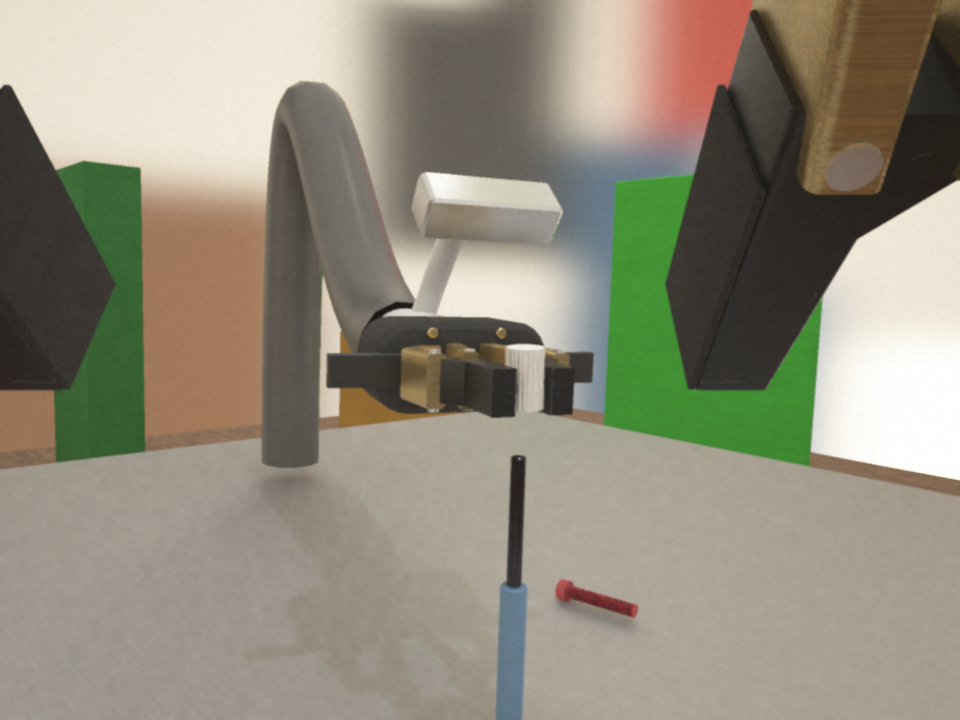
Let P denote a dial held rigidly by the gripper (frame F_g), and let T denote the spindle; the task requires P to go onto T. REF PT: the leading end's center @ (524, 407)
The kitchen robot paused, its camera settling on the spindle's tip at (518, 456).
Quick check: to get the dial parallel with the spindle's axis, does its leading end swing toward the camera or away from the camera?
Toward

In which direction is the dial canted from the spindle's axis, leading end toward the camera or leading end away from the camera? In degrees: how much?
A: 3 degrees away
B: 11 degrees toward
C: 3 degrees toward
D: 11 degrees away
A

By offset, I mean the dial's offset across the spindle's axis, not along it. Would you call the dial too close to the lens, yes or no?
No

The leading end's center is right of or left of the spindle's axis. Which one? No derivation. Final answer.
Right

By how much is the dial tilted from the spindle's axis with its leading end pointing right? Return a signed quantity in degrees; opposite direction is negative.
1

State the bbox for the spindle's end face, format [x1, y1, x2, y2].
[511, 454, 525, 458]

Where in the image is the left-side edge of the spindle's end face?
(511, 456)

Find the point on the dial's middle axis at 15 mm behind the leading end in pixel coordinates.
(524, 370)

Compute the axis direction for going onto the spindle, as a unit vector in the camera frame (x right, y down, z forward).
[-0.03, 0.99, 0.10]

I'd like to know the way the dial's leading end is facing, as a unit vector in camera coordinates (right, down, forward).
[-0.01, 0.99, 0.16]

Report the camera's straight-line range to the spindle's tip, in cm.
29.2 cm

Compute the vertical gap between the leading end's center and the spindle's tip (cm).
1.78

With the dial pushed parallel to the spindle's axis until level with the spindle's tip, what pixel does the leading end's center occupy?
(522, 452)

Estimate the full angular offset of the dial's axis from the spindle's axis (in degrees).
4
